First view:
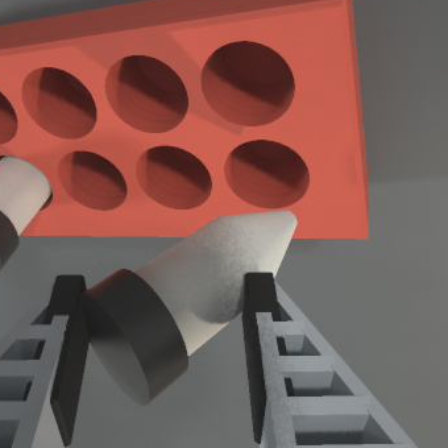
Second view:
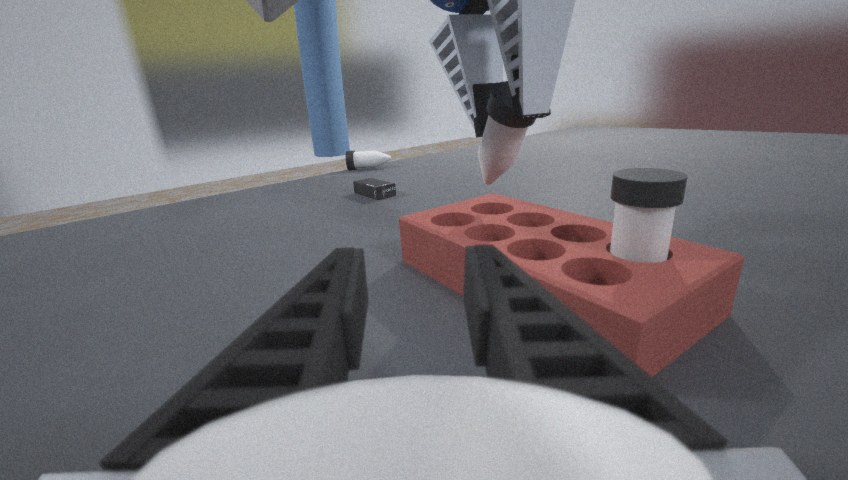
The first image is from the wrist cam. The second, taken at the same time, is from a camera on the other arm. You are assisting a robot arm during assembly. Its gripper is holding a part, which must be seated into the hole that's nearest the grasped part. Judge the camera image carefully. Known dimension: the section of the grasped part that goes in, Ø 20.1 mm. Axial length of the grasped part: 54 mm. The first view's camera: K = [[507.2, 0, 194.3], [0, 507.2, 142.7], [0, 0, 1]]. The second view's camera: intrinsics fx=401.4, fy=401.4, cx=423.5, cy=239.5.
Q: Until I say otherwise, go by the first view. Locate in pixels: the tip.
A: (289, 218)

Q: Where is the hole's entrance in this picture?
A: (265, 175)

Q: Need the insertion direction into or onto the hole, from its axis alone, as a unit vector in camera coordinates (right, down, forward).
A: [0.27, -0.55, 0.79]

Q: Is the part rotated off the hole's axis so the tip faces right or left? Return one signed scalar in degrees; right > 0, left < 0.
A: 32

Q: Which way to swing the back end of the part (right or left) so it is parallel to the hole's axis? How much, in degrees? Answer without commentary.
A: right, 32°

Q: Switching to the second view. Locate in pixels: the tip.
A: (487, 181)

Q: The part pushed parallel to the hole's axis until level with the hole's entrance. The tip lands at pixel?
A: (487, 204)

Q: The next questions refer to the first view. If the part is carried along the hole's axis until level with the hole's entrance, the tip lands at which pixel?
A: (295, 186)

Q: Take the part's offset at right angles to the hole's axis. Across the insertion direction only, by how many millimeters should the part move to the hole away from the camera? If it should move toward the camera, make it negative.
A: -1.2 mm

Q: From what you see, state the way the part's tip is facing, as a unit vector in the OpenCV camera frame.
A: [0.74, -0.38, 0.55]

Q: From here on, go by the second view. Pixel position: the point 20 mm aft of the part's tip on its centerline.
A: (497, 153)

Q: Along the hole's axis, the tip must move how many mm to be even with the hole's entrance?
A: 13.3 mm

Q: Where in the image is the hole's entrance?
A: (492, 208)

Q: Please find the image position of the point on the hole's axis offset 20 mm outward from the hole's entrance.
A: (492, 172)

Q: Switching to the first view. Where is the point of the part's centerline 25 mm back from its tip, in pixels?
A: (218, 270)

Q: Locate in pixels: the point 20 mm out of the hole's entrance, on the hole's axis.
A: (252, 225)

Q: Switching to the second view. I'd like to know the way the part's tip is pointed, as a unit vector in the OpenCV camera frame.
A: [-0.13, 0.62, 0.77]
